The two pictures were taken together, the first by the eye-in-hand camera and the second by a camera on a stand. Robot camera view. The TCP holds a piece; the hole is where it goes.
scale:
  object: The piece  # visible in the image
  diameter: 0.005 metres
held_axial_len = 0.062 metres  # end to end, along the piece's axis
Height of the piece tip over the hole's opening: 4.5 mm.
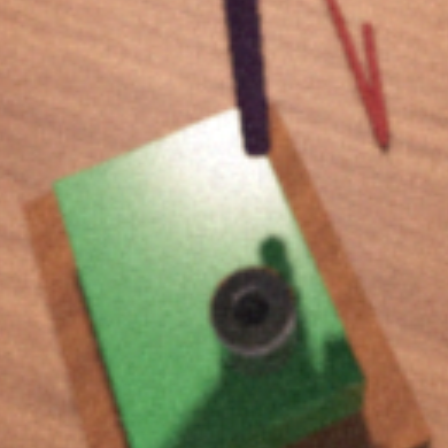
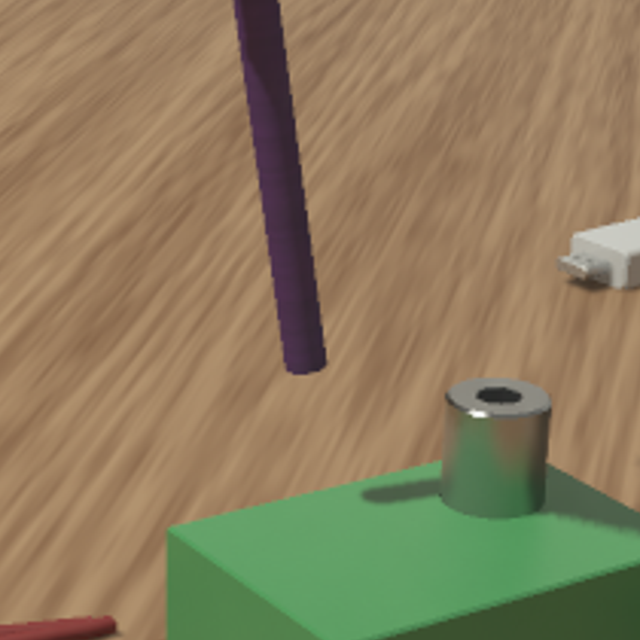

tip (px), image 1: (256, 147)
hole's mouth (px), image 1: (251, 307)
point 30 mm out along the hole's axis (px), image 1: (234, 231)
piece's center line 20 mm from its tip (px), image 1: (247, 65)
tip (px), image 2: (306, 366)
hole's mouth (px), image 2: (498, 395)
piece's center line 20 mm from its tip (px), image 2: (283, 201)
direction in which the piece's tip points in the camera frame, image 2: [0.12, 0.88, 0.46]
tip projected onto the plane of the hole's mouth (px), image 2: (305, 402)
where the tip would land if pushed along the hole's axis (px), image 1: (257, 159)

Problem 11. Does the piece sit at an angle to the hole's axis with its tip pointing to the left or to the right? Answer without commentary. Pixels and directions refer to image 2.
right

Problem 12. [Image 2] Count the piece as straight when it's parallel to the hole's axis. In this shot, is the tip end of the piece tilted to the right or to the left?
It's tilted to the right.

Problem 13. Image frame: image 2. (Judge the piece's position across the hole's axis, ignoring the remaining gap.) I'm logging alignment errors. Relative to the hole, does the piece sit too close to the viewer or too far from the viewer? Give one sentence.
It sits too close to the viewer.

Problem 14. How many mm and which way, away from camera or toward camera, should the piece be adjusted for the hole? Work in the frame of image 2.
4.9 mm away from the camera.
